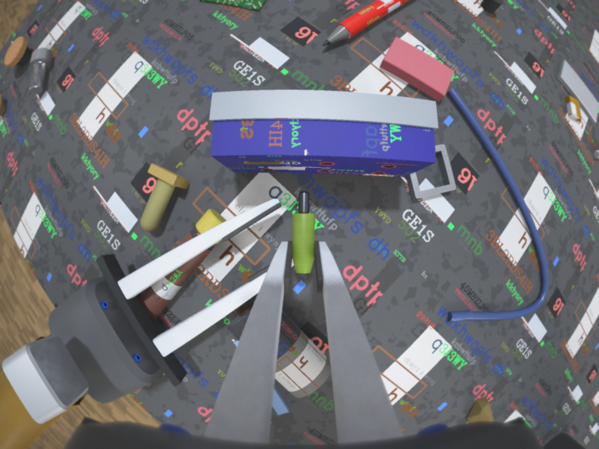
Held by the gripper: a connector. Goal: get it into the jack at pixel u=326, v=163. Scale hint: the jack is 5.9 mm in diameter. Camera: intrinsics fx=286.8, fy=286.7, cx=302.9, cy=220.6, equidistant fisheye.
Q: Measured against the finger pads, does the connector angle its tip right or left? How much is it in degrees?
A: 1° right
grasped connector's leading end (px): [304, 191]
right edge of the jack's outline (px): [332, 163]
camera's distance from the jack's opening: 14.2 cm
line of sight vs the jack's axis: 78°
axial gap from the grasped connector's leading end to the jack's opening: 14.2 mm
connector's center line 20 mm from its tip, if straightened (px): [303, 232]
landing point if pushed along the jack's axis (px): [304, 163]
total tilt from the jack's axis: 3°
